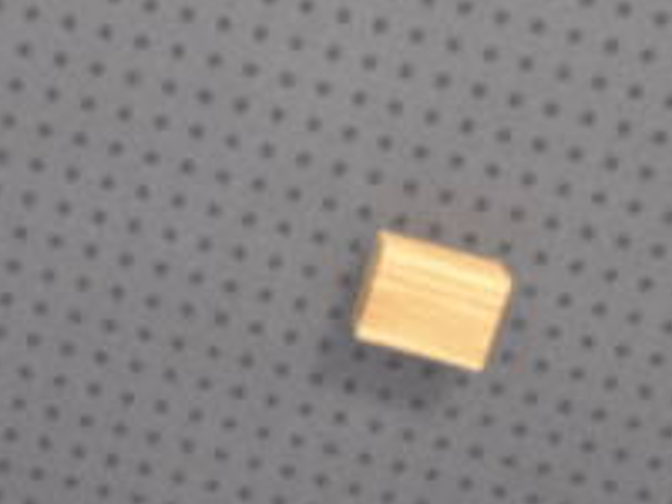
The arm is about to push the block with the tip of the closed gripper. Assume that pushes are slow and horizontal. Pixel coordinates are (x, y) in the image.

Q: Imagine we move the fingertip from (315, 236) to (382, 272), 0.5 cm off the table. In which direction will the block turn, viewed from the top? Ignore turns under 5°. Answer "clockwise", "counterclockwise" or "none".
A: none
